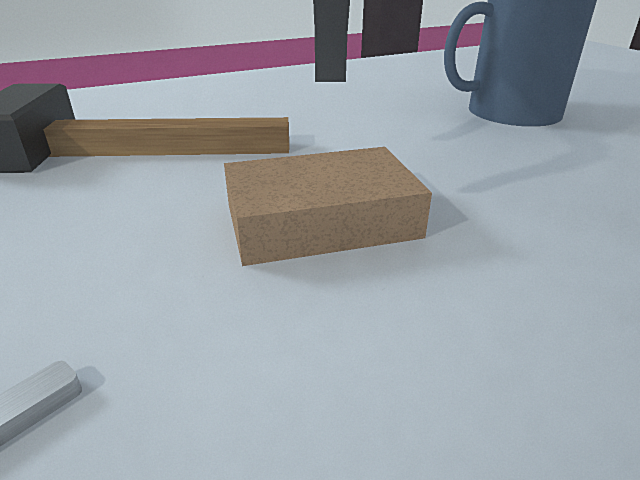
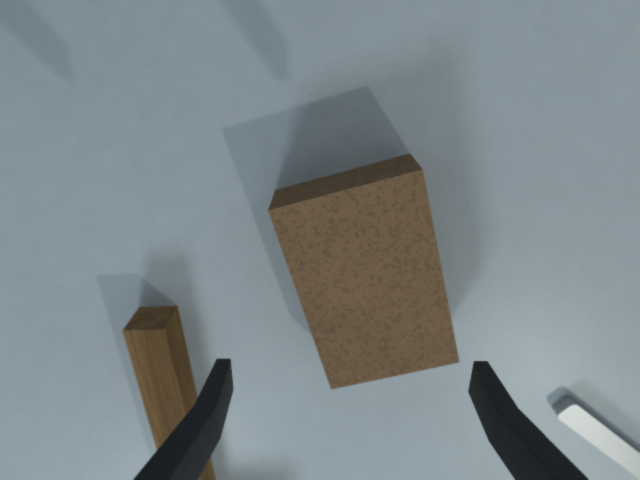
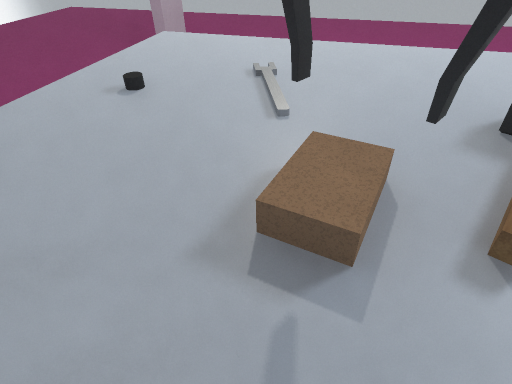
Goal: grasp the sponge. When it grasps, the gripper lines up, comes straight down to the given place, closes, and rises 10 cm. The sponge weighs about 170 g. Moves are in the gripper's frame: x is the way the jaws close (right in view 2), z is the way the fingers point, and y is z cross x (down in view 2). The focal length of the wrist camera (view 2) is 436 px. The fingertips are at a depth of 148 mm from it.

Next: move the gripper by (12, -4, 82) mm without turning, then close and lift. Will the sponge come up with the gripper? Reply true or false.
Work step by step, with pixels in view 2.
Open fingertips: (286, 257) and (446, 258)
Their height above the table: 9 mm
Way in: clear.
The fingers overlap it by 20 mm from their tips.
Width at the pads: 73 mm
Once gripped, the pads press on it about 15° from head-on.
Weight: about 170 g
Center of mass: (368, 277), 8 mm horizontally from the middle of where it's gripped
The pads can hold that.
Answer: true

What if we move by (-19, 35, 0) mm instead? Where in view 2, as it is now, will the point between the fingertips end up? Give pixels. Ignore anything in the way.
(295, 448)

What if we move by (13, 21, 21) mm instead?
(378, 380)

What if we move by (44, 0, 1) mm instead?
(478, 374)

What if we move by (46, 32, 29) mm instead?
(451, 388)
